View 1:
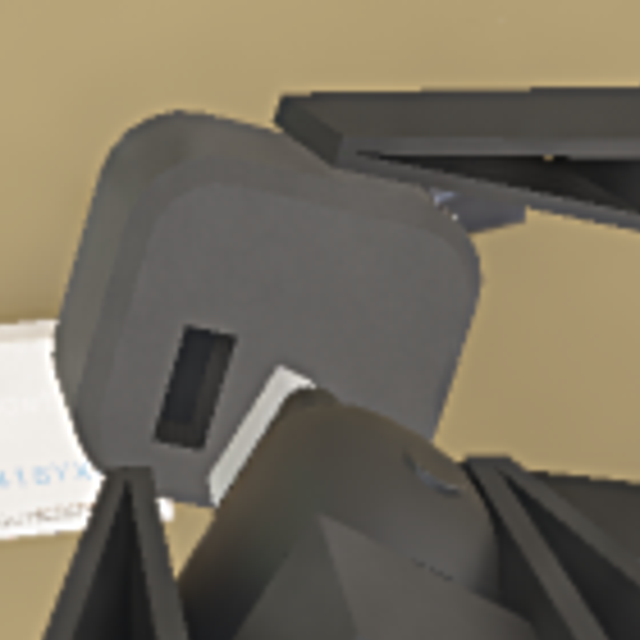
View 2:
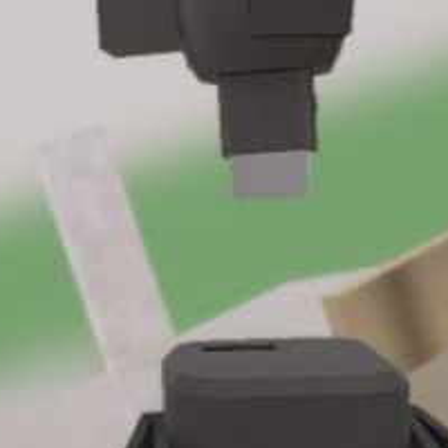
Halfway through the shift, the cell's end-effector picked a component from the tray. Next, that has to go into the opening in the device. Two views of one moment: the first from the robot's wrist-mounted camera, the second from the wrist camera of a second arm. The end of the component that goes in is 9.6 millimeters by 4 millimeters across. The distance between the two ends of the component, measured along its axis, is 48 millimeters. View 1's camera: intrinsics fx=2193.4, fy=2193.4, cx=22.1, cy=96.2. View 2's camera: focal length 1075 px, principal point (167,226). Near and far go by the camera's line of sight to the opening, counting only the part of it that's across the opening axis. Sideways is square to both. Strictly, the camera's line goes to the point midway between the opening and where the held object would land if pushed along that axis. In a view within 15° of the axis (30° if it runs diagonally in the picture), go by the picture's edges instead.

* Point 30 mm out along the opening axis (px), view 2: (236,115)
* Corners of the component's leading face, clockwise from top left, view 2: (234,199), (306,194), (309,195), (239,200)
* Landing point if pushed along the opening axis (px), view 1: (213,336)
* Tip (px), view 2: (272,197)
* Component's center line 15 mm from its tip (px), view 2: (265,80)
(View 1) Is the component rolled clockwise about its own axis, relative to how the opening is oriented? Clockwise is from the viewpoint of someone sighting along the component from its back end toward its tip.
Yes
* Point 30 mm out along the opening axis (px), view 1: (279,558)
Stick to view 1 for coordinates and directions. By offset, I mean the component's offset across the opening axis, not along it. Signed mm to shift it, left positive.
3 mm
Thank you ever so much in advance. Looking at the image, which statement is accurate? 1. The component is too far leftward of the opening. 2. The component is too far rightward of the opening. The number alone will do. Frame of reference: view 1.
2
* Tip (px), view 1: (268,433)
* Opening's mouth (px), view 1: (194,388)
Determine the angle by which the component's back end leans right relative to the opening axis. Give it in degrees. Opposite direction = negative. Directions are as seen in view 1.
-5
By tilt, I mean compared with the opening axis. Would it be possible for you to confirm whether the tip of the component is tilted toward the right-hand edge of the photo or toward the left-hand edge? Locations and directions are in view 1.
It is tilted toward the right-hand edge.
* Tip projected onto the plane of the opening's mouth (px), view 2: (274,347)
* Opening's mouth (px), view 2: (239,347)
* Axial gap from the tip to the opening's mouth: 1.9 cm
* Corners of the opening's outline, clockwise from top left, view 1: (185,324), (237,336), (202,451), (151,440)
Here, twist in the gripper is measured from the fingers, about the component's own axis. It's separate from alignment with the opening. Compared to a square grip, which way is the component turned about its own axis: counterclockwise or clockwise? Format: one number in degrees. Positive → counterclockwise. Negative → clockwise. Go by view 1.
-31
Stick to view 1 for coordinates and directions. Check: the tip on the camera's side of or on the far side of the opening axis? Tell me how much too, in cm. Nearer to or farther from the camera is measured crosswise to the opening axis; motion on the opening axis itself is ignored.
0.3 cm to the camera's side
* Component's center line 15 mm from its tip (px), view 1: (298,530)
